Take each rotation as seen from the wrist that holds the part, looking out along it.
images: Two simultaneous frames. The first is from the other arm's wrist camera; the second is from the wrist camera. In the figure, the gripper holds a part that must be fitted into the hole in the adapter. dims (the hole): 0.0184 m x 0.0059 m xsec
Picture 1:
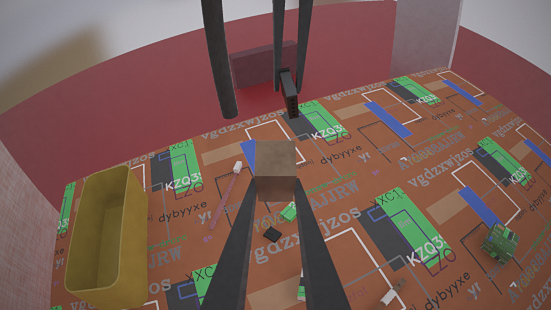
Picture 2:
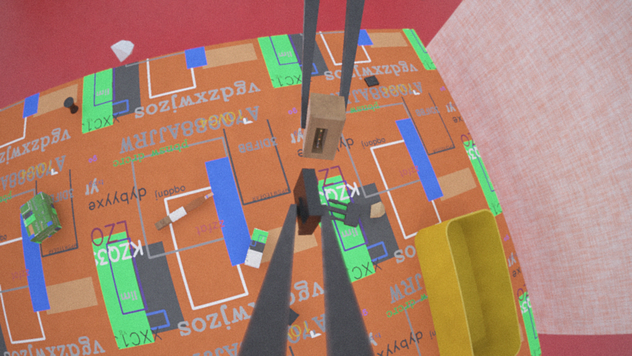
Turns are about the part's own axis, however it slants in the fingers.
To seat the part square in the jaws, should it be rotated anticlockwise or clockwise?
Anticlockwise
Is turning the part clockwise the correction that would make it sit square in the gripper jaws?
No
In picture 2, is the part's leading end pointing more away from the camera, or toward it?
Away
